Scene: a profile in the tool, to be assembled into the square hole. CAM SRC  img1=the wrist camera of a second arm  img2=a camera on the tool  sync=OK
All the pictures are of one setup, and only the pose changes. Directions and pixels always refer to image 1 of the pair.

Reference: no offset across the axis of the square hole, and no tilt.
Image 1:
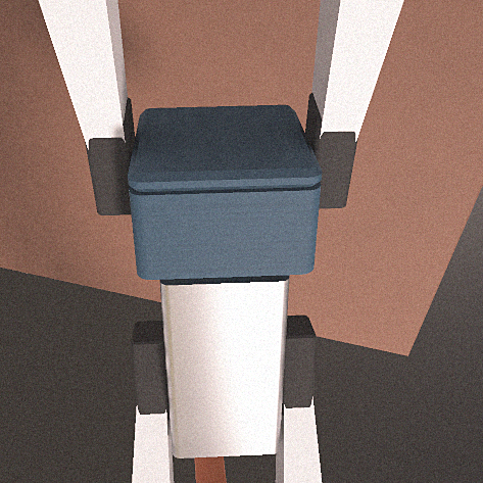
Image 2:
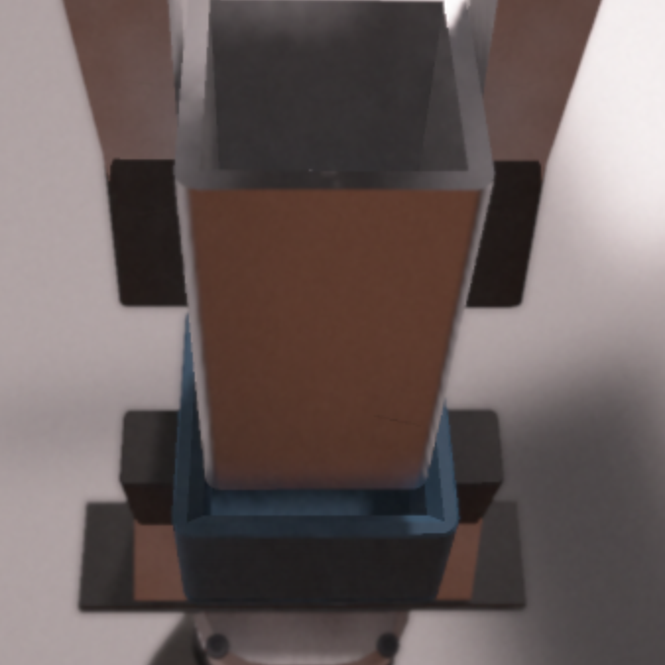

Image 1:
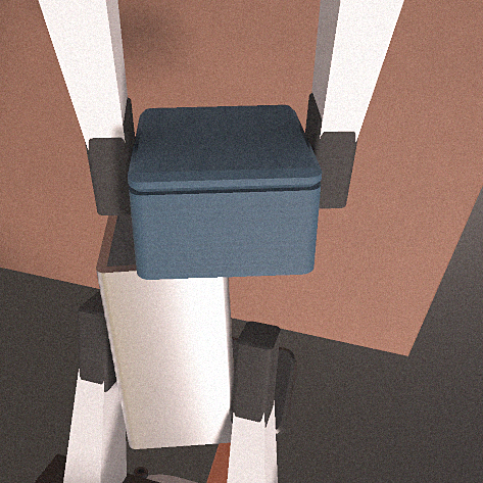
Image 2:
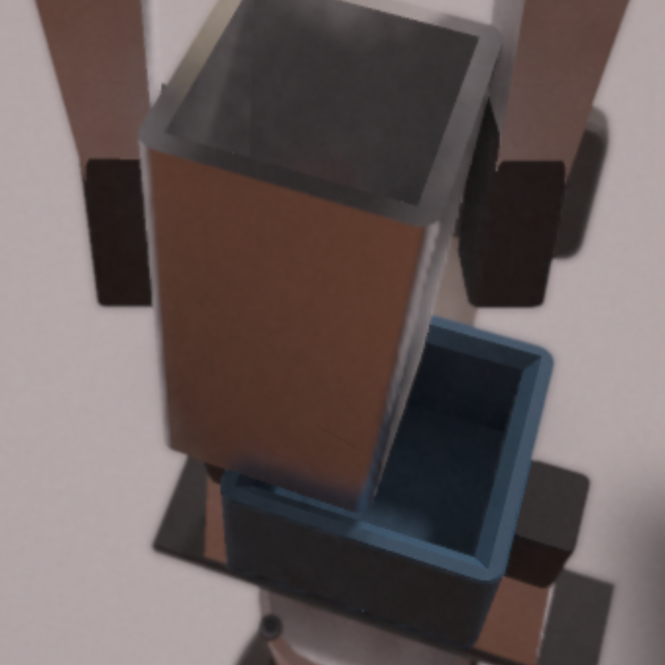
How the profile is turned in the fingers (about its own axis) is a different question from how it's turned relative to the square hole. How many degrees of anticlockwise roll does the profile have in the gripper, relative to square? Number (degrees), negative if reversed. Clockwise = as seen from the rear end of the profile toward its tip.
-19
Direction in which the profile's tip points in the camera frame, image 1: [-0.05, -0.87, -0.49]
